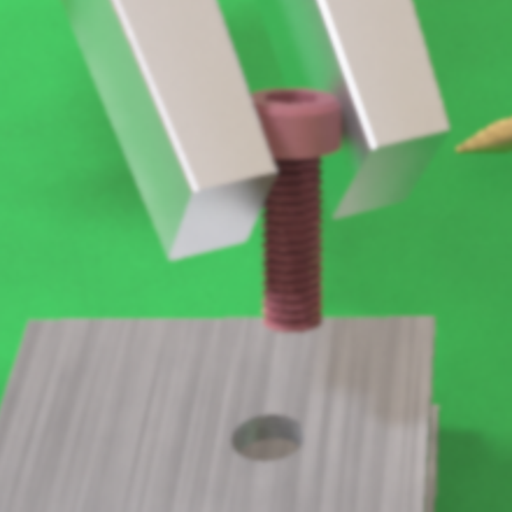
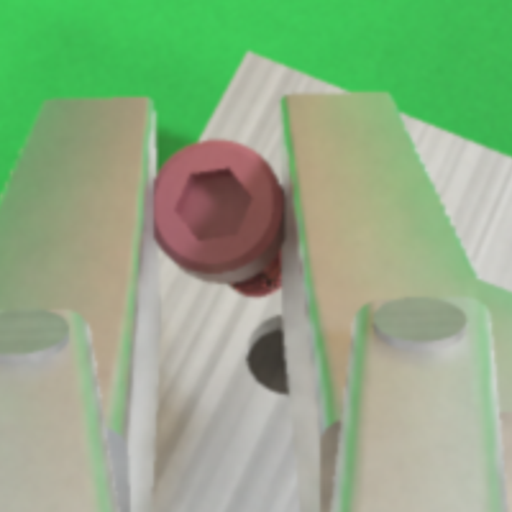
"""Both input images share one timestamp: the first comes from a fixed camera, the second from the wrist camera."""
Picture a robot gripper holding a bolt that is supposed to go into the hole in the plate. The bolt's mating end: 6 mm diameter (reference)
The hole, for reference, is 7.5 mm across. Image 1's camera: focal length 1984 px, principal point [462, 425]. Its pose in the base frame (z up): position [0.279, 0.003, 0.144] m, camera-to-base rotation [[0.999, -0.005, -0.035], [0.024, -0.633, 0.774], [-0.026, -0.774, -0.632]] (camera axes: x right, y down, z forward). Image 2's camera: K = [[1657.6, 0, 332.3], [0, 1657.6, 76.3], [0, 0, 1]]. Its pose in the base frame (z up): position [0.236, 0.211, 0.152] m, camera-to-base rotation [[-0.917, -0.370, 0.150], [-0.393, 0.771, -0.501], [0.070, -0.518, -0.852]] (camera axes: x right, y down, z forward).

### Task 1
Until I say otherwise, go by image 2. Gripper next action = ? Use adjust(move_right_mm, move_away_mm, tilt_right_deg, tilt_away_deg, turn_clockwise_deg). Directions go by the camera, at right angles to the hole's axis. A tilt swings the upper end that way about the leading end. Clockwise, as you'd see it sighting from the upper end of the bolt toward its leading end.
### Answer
adjust(3.4, -1.6, 8, 15, 0)
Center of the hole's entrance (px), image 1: [268, 437]
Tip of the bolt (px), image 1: [292, 323]
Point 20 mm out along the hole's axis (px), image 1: [249, 276]
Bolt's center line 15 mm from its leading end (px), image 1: [291, 172]
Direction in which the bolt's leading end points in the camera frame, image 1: [-0.03, 0.93, 0.38]
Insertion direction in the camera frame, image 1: [0.03, 0.77, 0.63]
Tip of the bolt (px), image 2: [257, 262]
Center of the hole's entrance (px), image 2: [288, 354]
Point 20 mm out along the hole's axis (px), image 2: [300, 256]
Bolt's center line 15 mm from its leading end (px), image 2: [229, 225]
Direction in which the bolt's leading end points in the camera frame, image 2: [0.09, 0.28, 0.95]
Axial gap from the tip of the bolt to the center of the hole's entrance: 15 mm
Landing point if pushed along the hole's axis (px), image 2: [251, 333]
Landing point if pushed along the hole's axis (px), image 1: [304, 440]
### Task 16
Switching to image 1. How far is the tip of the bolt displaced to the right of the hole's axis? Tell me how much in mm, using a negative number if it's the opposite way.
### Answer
4
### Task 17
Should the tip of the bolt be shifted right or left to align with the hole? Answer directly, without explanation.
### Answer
Left
